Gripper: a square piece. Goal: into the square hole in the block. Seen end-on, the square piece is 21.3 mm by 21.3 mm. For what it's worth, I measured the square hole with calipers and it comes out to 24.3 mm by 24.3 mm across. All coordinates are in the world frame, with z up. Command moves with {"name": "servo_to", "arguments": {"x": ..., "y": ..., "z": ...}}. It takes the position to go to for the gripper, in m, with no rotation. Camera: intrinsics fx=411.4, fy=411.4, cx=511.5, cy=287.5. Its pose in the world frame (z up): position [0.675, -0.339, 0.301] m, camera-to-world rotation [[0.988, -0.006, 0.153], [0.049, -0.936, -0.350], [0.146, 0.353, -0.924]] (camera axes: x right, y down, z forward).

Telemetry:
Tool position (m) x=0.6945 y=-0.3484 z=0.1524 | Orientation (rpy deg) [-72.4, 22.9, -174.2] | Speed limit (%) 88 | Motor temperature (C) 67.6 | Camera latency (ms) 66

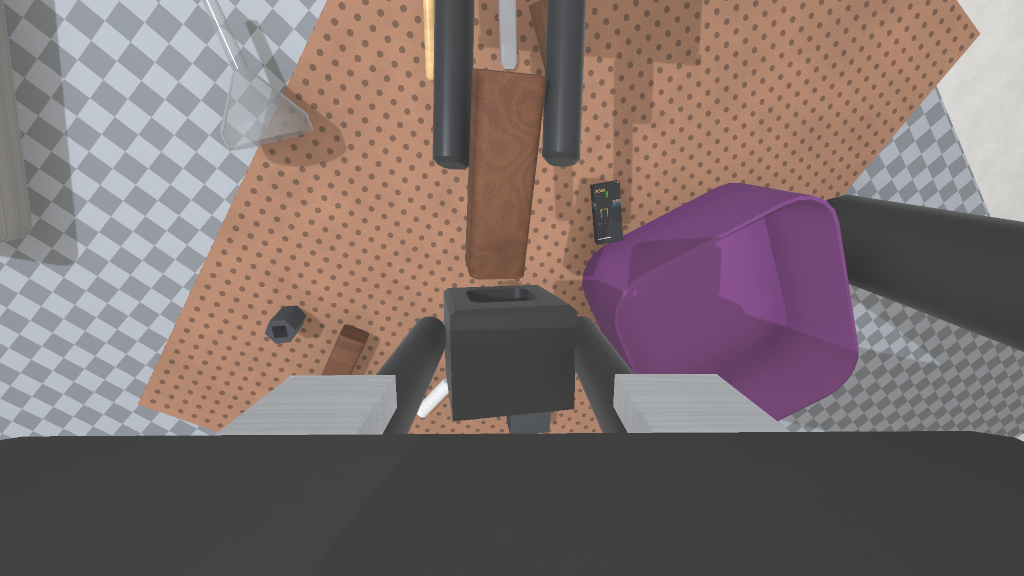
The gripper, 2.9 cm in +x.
{"name": "servo_to", "arguments": {"x": 0.7235, "y": -0.3484, "z": 0.1524}}
